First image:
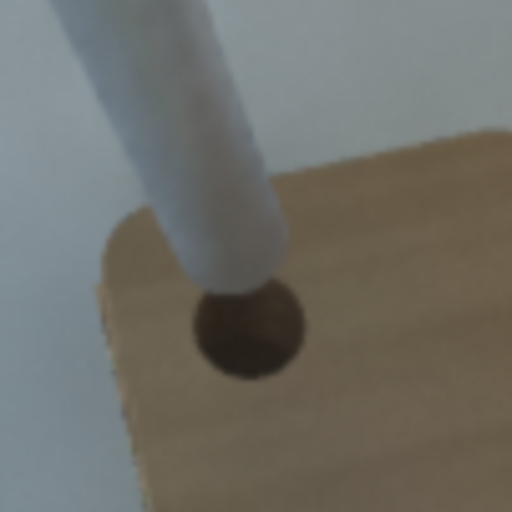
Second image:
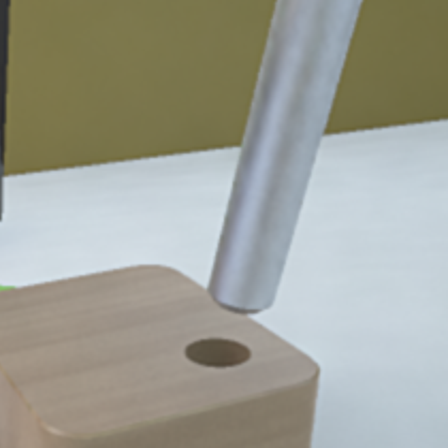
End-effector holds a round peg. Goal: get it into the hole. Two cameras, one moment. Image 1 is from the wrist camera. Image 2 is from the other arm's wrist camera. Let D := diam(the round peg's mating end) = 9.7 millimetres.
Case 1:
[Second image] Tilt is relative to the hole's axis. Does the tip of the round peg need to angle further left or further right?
Further right
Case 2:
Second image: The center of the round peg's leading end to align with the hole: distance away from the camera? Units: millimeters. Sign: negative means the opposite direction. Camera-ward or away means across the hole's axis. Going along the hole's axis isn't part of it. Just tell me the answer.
3
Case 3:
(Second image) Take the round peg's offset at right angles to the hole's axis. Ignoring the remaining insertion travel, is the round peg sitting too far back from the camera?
No.
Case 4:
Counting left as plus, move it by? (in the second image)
3 mm
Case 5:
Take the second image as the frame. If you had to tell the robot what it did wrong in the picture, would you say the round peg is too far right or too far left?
I'd say it's too far right.
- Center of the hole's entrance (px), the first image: (249, 325)
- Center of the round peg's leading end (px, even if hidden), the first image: (235, 249)
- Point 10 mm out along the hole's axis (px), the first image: (251, 288)
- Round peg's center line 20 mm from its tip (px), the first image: (194, 151)
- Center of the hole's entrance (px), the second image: (217, 352)
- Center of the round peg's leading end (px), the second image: (237, 304)
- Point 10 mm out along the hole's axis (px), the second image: (220, 292)
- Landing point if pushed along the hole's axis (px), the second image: (233, 362)
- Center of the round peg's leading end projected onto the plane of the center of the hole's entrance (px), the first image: (234, 285)
